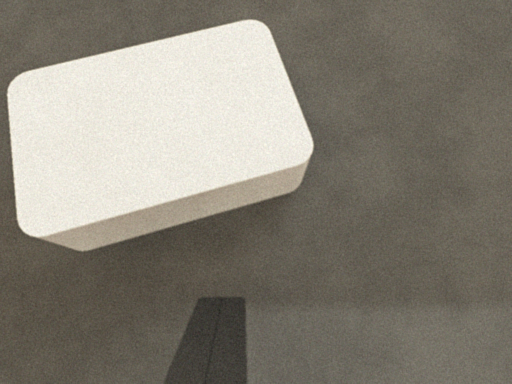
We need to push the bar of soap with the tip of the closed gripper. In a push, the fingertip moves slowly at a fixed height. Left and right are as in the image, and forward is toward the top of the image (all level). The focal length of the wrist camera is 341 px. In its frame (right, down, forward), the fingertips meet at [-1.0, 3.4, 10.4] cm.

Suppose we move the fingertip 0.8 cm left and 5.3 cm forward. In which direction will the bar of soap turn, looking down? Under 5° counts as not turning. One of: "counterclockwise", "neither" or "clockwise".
counterclockwise

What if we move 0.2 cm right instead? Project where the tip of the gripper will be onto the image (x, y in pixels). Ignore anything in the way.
[229, 304]

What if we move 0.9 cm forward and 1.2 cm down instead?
[226, 276]
